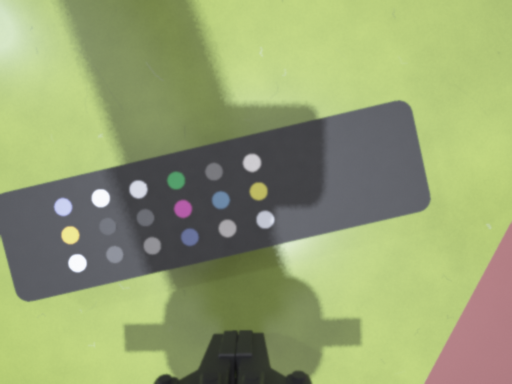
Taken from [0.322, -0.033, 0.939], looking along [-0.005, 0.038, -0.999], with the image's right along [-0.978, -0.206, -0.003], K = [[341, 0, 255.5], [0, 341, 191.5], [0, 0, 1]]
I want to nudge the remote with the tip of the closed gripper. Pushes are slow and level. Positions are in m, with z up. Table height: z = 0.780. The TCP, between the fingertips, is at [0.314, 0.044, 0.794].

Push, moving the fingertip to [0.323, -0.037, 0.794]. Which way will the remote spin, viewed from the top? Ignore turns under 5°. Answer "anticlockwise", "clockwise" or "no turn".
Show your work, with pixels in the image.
The push goes from [239, 353] to [256, 169].
In the image, it goes mostly up.
The center of mass is at [214, 200].
The push's line passes right of the center of mass.
Pushing up, right of the center of mass, turns it counterclockwise.
Answer: anticlockwise
